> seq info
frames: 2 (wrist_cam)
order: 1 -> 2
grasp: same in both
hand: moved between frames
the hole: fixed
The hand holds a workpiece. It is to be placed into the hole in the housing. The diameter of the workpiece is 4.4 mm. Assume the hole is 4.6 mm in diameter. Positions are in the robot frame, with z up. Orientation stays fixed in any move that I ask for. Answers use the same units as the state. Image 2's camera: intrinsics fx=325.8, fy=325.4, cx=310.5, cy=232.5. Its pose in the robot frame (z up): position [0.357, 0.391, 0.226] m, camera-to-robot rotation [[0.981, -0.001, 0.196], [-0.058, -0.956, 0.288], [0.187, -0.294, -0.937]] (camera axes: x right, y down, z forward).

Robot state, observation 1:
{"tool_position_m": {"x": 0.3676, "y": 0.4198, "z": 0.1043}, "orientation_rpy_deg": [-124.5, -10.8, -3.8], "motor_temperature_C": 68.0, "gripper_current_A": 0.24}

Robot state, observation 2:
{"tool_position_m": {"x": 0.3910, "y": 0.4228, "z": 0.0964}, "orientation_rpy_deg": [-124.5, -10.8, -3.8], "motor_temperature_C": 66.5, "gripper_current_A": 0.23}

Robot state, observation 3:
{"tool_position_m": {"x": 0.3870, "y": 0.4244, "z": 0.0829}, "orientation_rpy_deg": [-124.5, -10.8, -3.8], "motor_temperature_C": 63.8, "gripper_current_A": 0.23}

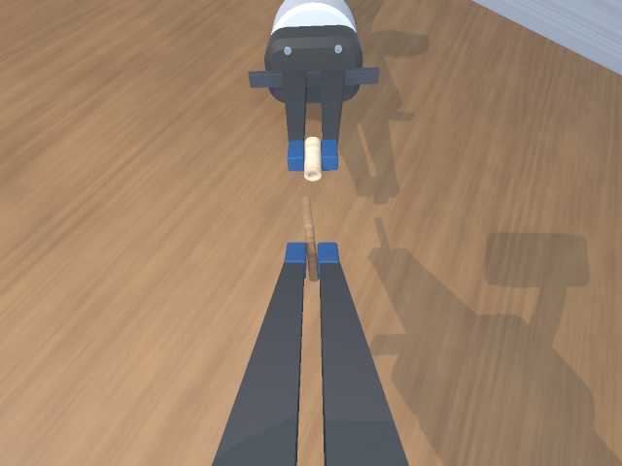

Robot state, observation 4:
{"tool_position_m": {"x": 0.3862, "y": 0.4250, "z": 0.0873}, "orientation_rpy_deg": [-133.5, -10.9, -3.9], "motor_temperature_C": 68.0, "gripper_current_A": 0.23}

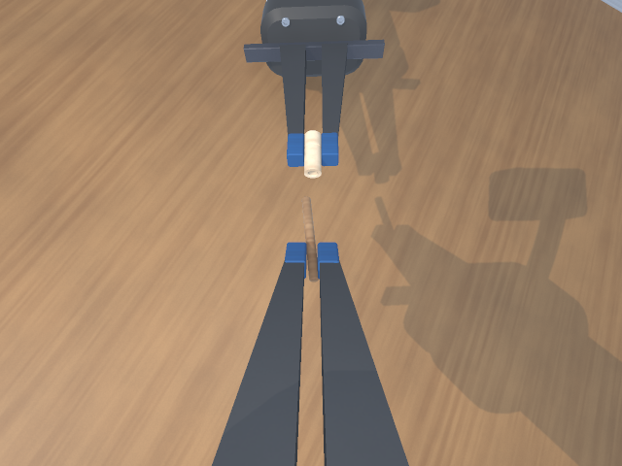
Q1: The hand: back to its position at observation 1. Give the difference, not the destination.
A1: {"x": -0.0186, "y": -0.0052, "z": 0.0170}

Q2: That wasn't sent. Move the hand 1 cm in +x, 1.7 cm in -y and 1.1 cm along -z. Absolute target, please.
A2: {"x": 0.3962, "y": 0.4080, "z": 0.0763}
